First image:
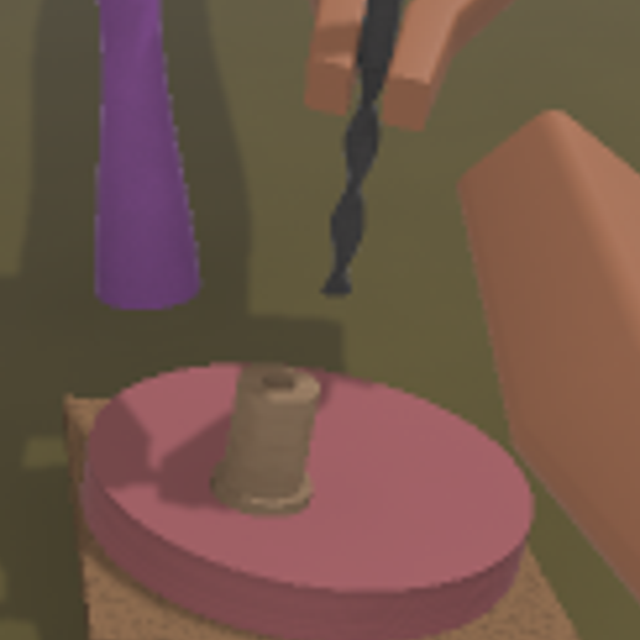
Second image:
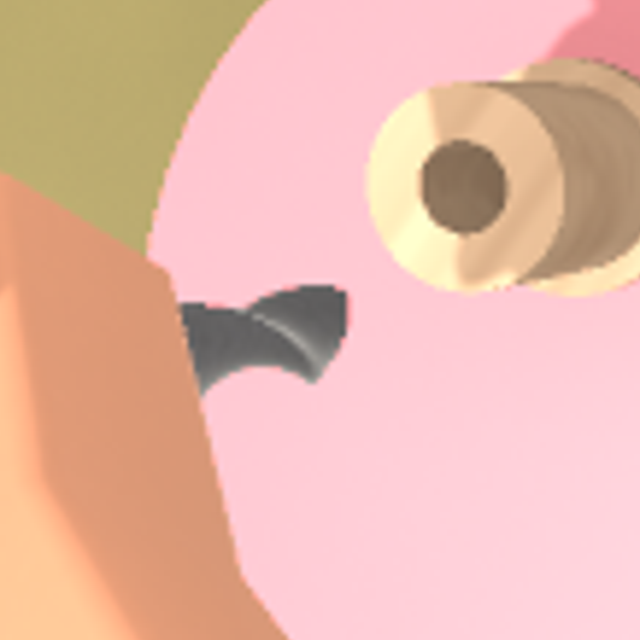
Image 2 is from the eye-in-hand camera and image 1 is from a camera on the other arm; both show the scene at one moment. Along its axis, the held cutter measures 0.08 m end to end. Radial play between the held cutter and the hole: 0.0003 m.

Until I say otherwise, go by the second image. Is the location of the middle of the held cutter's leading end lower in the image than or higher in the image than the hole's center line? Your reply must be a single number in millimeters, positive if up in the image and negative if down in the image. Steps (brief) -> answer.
Leading end at (325, 331), hole at (462, 187)
Gap along the axis ≈ 17.7 mm
Pushed straight in, it lands at (436, 307)
Its miss has a component of 115.0 px down in the image
Scale that way ≈ 13.62 px/mm
Offset = 115.0 / 13.62 = 8.4 mm
So: -8.4

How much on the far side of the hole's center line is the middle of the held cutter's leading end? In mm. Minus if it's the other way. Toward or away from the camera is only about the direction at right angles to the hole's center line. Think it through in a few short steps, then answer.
The second image: leading end at (325, 331), hole at (462, 187)
The first image: leading end at (335, 292), hole at (279, 382)
Let g be the gap along the axis, d the offset away from the second image's camera, and s the offset downward in the second image
s ≈ 8.4 mm
In the second image it looks 10.1 mm out along the axis: 0.4 g + 0.91 d - 0.06 s = 10.1
In the first image it looks 18.4 mm out along the axis: 0.9 g - 0.21 d + 0.38 s = 18.4
Solving: g = 17.8 mm, d = 3.8 mm
So: 3.8
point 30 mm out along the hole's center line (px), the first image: (305, 234)
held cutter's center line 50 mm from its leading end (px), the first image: (379, 33)
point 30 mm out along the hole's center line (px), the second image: (264, 206)
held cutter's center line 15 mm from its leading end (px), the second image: (213, 352)
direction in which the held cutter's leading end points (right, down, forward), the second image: [0.57, 0.07, 0.82]
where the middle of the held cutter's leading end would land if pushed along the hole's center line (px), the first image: (320, 377)
